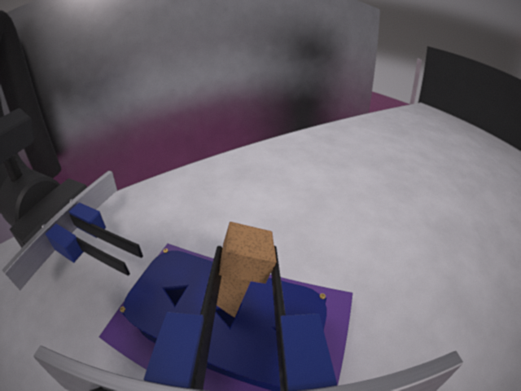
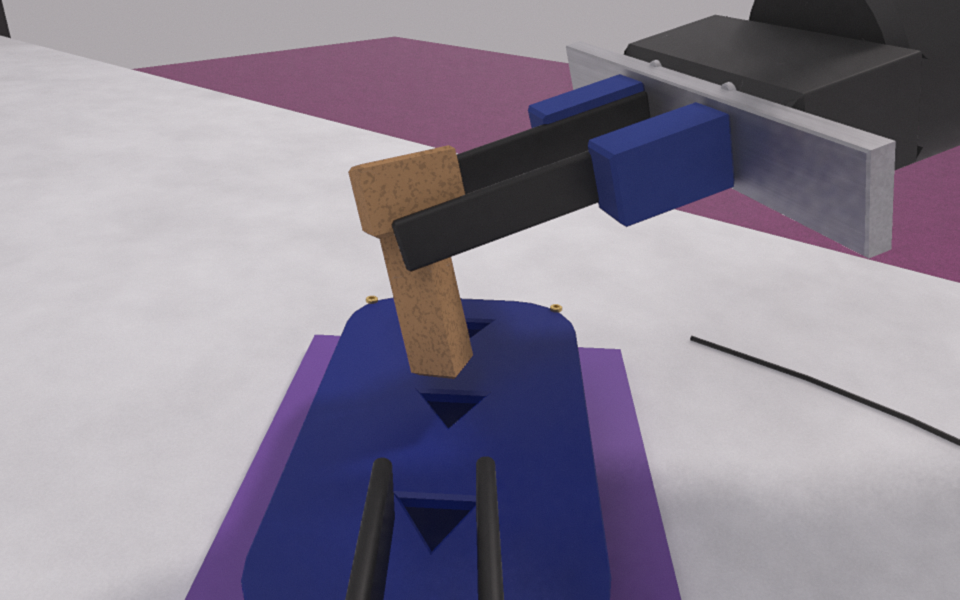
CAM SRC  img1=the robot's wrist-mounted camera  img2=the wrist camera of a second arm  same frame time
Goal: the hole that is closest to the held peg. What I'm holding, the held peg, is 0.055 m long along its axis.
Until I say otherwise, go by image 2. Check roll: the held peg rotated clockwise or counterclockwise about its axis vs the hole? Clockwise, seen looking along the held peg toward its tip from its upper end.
Counterclockwise

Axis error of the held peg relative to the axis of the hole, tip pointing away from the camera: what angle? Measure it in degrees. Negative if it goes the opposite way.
-16

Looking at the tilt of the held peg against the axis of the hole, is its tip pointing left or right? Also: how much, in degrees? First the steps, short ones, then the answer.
Tip at (447, 371)
50 mm back along its center line: (402, 175)
If it were straight, that would be at (449, 180)
The difference has a component of 49.5 px left
At about 4.34 px/mm, that's 49.5 / 4.34 = 11.4 mm
Its upper end leans asin(11.4 / 50) = 13° that way, so its tip points right
Final answer: 13 degrees right
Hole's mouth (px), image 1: (228, 313)
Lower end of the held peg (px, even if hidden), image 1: (226, 305)
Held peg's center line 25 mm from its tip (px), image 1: (236, 280)
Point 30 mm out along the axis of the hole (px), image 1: (221, 289)
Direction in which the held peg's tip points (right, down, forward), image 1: [-0.30, 0.85, 0.44]
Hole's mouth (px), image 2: (451, 402)
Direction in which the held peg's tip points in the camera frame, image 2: [0.21, 0.96, 0.20]
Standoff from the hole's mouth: 9.3 mm
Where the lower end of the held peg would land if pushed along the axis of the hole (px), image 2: (447, 402)
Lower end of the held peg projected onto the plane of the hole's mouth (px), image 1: (228, 312)

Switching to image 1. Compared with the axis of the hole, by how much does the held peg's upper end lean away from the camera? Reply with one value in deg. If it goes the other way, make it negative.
3

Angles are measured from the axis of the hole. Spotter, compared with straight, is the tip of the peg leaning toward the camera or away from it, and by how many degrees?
Toward the camera, 3°
